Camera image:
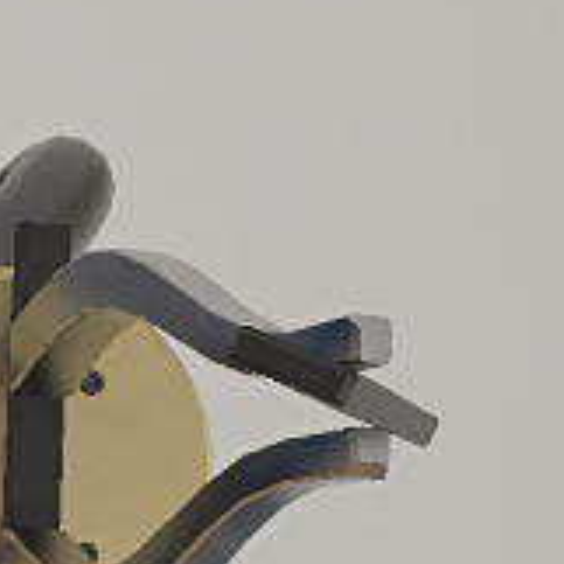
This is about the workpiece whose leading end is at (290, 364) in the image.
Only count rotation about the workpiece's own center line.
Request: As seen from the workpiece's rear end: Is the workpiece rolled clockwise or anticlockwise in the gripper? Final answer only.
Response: Anticlockwise
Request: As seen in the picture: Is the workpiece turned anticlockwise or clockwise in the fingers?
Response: Clockwise
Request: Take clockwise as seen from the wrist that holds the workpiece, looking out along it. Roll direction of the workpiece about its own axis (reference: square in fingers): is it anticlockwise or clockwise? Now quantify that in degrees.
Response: Anticlockwise, 24°
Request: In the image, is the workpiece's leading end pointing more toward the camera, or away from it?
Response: Toward
